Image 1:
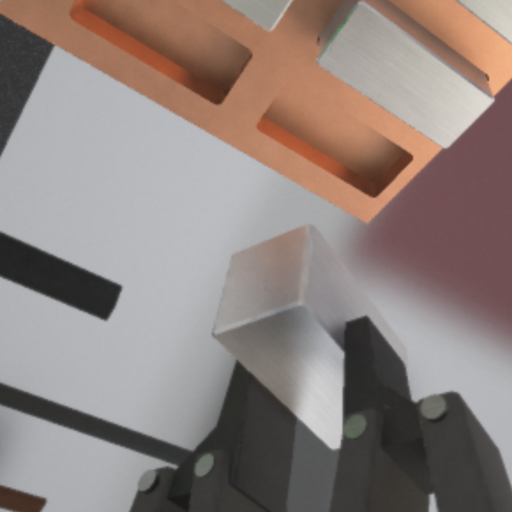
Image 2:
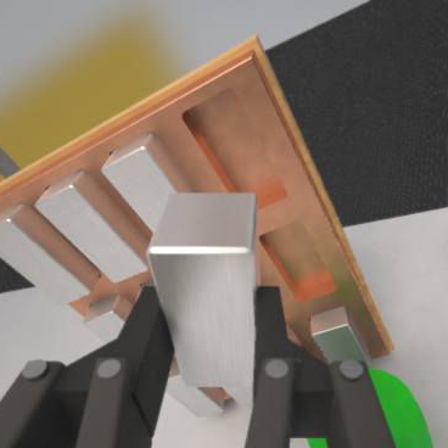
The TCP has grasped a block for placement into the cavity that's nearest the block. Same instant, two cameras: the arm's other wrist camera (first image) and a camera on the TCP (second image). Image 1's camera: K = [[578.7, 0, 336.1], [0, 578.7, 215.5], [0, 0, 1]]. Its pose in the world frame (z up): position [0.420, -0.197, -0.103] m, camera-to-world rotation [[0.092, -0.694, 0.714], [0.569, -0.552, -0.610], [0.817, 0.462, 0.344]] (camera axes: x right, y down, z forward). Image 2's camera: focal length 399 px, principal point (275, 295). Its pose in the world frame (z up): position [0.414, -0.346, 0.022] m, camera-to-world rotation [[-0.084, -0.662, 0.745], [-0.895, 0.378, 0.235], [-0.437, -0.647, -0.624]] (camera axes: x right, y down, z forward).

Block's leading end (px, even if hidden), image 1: (325, 304)
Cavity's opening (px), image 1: (336, 142)
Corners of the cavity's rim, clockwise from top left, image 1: (290, 75), (416, 156), (374, 199), (253, 127)
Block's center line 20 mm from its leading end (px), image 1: (320, 369)
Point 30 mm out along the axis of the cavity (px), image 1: (332, 192)
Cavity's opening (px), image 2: (238, 158)
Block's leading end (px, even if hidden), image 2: (221, 269)
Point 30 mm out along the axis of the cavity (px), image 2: (233, 192)
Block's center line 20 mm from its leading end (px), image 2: (214, 317)
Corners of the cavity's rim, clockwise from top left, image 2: (179, 114), (231, 85), (289, 196), (243, 216)
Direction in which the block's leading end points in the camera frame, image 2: [0.00, -0.69, 0.72]
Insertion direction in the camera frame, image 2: [0.00, -0.69, 0.72]
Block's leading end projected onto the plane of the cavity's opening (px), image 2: (238, 157)
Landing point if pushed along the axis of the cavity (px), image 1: (336, 143)

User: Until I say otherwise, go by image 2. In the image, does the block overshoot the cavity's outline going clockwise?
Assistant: Yes.

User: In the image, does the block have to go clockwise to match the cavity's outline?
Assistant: No.

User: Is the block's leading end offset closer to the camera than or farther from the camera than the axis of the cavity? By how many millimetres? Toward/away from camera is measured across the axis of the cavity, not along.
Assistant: Closer, 1 mm
